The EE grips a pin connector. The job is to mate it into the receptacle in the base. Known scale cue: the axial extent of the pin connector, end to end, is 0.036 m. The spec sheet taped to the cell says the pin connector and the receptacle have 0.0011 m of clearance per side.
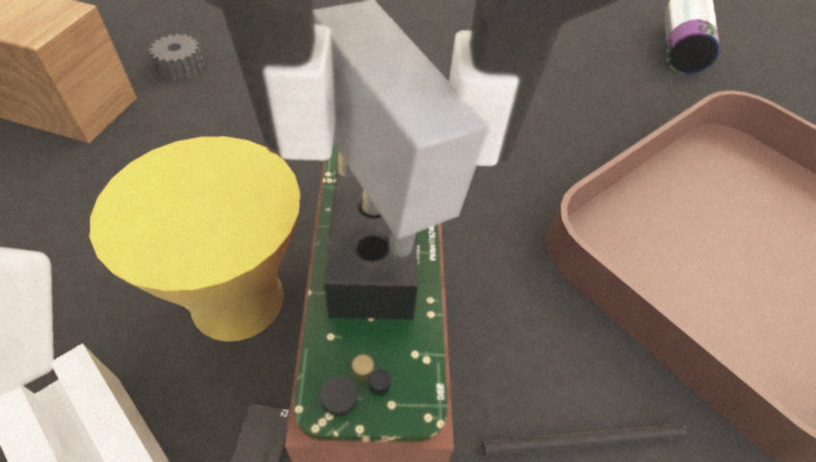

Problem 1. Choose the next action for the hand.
Swing the pin connector's rear end 5.3° to the left, pivoting on its bottom. Turn it 30.3° clockwise, as seen from its rear end. Move the pin connector 5.8 mm away from the viewer. Then guide it straight in.

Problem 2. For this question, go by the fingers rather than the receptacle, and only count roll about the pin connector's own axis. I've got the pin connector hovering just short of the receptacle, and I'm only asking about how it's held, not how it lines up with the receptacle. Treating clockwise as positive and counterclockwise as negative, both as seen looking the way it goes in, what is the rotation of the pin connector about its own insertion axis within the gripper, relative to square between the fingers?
-30.3°

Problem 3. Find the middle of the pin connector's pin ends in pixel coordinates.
(373, 206)

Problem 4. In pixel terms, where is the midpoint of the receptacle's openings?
(374, 204)

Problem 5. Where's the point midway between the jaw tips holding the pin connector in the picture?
(389, 137)

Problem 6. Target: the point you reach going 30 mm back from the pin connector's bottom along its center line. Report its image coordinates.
(388, 93)

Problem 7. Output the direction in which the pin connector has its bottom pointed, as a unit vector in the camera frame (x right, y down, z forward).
[-0.13, 0.60, 0.79]

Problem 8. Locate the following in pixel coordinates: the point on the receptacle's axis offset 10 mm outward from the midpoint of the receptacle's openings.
(374, 174)

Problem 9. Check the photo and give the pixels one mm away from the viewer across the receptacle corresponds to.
3.2

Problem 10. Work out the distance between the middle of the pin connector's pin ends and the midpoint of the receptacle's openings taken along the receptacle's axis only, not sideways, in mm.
6.0 mm

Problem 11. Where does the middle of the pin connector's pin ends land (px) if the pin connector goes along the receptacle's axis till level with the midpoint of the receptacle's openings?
(373, 224)

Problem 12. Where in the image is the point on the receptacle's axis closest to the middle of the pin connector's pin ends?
(374, 187)
